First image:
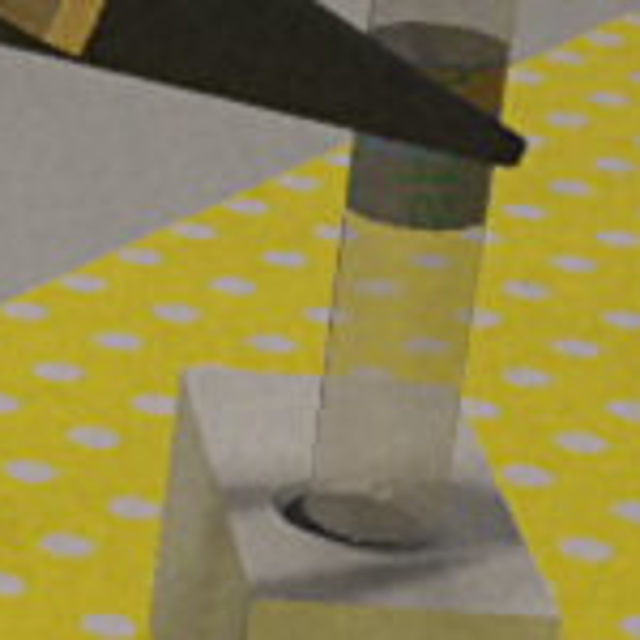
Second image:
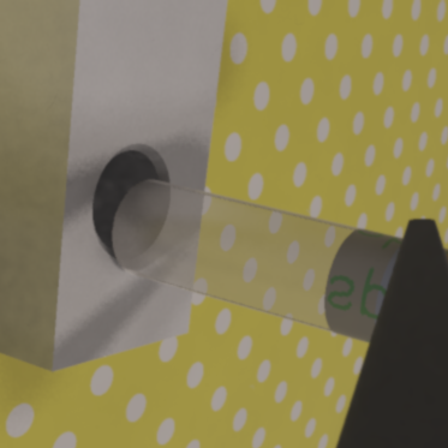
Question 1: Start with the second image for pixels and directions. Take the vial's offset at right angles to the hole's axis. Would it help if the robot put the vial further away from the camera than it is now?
No
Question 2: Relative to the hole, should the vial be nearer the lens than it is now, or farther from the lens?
Nearer
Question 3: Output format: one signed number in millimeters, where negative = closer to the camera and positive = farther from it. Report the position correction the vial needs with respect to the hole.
-3.5
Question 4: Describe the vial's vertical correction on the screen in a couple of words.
Move it up
